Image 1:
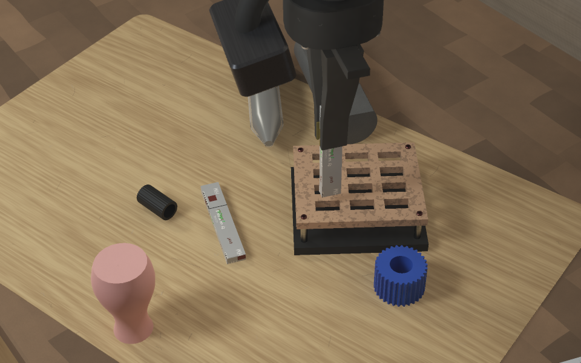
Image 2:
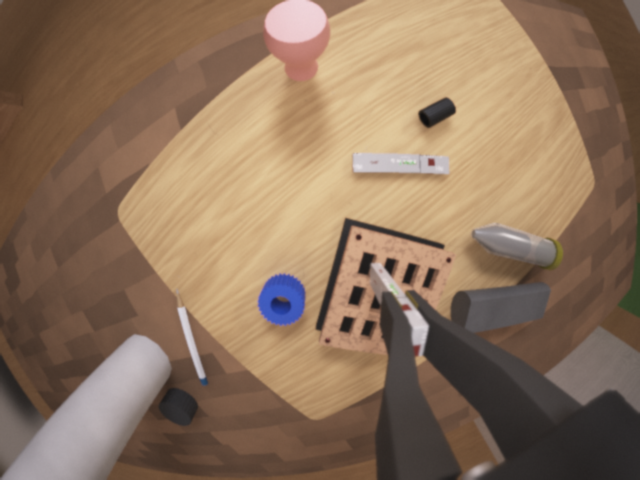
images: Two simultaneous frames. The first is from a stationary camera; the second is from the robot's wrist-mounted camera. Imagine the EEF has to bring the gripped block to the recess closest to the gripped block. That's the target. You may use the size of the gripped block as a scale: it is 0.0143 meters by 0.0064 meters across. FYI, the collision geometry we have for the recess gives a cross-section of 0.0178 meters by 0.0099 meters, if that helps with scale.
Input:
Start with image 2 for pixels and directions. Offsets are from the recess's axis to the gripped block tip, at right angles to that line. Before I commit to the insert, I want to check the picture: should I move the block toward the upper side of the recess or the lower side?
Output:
Move it toward the upper side in the picture.

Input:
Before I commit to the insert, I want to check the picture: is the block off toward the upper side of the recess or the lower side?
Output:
It's off toward the lower side in the picture.

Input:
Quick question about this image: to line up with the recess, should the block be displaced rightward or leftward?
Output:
It should be displaced leftward.

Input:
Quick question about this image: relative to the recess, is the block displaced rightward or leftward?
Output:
It's displaced rightward.

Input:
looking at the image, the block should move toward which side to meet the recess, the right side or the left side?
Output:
the left side

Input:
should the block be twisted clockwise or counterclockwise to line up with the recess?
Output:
clockwise

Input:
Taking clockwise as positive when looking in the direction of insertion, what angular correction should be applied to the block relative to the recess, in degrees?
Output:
15°

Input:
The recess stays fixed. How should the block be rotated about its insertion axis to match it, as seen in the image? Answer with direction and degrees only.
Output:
clockwise 15 degrees
